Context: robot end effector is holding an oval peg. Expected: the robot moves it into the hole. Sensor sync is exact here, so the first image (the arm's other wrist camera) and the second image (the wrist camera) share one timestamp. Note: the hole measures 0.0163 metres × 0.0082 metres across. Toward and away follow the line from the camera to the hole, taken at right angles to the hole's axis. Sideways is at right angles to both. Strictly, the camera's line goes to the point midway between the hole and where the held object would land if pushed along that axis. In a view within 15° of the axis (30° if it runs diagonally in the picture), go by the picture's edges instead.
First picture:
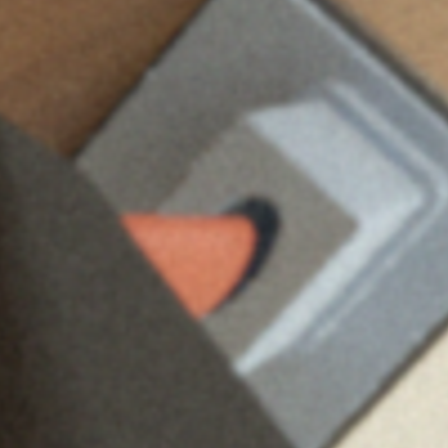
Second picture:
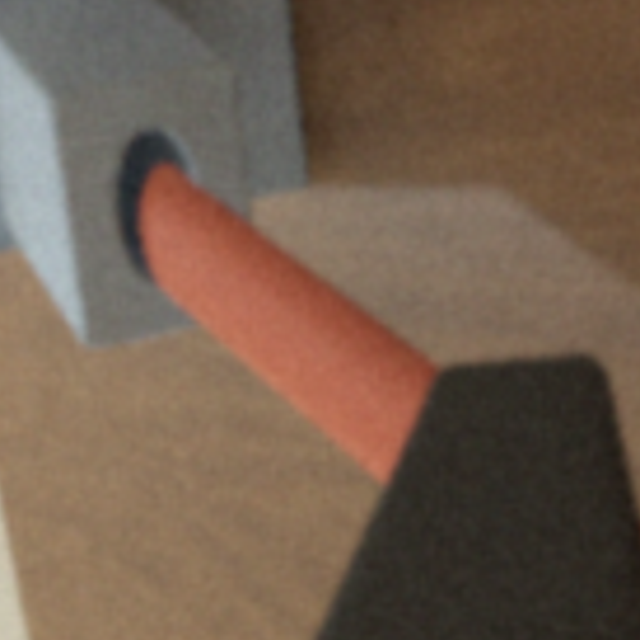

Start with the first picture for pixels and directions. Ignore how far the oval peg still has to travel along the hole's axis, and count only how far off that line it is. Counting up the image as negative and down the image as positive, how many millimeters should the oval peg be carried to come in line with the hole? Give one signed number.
-0.8 mm

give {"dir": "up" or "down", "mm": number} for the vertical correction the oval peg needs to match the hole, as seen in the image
{"dir": "up", "mm": 0.8}

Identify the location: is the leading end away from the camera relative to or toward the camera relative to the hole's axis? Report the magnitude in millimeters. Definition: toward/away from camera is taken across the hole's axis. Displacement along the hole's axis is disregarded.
0.0 mm

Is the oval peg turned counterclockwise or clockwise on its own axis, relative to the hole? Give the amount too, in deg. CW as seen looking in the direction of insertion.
counterclockwise, 3 degrees

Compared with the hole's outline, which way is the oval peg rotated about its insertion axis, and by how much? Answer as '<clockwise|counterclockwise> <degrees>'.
counterclockwise 3

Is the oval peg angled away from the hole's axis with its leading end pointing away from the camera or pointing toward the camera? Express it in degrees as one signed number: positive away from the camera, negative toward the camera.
-1

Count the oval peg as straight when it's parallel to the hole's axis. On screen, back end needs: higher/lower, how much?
Lower, 7°

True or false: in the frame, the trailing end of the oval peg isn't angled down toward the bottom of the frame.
True
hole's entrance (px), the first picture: (223, 256)
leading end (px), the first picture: (206, 272)
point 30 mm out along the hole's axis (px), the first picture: (148, 289)
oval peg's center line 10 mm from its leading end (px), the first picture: (175, 273)
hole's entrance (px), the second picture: (159, 207)
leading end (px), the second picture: (174, 233)
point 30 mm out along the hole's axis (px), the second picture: (245, 308)
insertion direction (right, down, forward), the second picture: [-0.38, -0.28, 0.88]
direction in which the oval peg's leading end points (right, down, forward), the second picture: [-0.49, -0.28, 0.83]
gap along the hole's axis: 8.8 mm
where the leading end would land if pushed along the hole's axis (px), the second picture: (151, 206)
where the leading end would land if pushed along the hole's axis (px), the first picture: (226, 262)
